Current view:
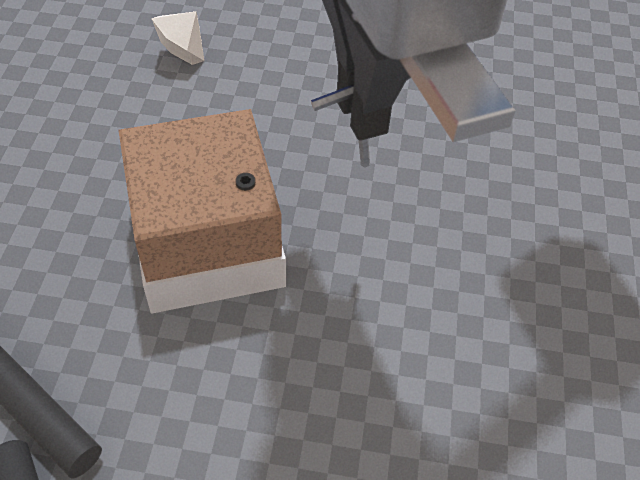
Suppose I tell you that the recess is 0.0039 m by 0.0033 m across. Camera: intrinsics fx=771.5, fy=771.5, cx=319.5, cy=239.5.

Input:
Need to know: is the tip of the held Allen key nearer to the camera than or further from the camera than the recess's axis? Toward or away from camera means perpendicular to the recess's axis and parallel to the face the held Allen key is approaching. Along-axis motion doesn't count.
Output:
further
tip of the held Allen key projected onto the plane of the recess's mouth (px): [365, 164]
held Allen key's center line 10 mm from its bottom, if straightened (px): [367, 143]
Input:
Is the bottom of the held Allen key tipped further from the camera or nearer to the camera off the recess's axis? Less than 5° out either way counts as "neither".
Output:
further
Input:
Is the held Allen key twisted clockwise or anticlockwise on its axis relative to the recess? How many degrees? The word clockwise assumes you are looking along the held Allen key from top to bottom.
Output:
Can't tell exactly from this view: somewhere between 11.0° clockwise and 19.0° anticlockwise. A closer look or another angle would help.
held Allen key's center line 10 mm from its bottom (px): [364, 147]
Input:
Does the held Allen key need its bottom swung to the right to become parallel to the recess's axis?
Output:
no
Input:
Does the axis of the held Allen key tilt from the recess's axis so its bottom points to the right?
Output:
yes
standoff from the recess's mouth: 0 mm
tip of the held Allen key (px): [365, 163]
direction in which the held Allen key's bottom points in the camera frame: [0.09, 0.44, 0.89]
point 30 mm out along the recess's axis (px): [241, 114]
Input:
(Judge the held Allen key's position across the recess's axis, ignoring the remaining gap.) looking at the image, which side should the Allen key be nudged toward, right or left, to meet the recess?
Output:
left
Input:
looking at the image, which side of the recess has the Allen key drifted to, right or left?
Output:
right
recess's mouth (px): [245, 180]
